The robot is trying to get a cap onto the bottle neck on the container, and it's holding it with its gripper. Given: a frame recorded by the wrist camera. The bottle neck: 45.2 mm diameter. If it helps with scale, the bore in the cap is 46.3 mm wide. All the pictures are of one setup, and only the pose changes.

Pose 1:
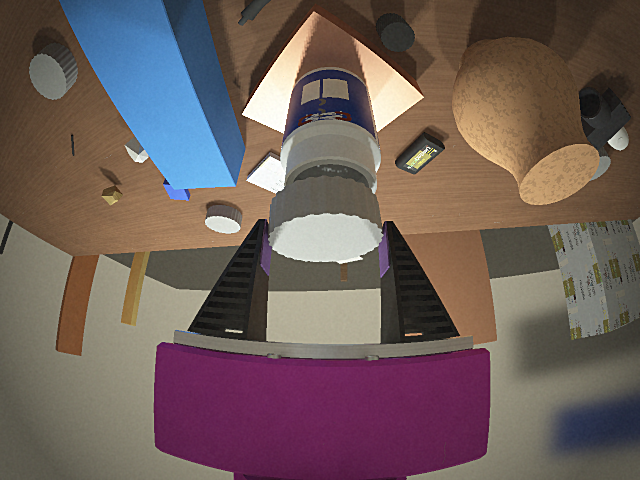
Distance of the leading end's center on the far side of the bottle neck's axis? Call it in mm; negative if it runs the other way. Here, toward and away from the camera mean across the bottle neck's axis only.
3.4
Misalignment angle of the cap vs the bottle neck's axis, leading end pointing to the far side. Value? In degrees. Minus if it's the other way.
0

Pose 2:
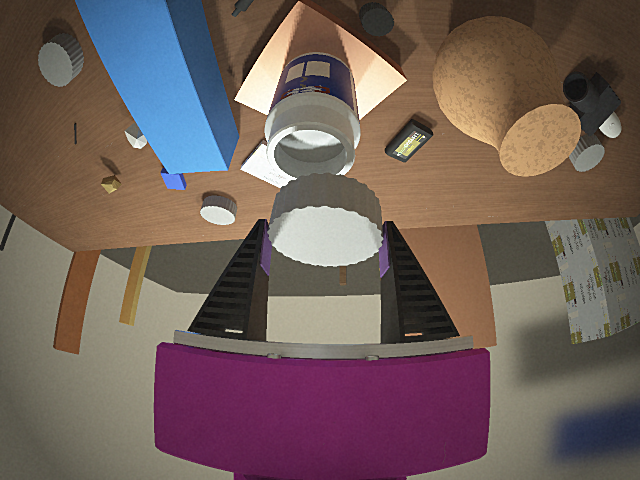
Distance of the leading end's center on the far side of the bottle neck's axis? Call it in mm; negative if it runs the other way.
9.8
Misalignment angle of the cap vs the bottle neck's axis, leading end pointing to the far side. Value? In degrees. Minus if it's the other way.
4

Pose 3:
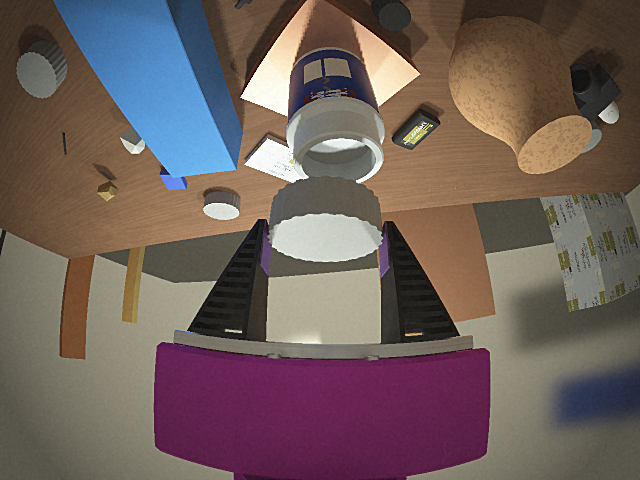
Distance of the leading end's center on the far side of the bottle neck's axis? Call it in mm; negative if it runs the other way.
6.1
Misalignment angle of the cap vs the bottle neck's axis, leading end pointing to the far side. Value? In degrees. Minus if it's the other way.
4
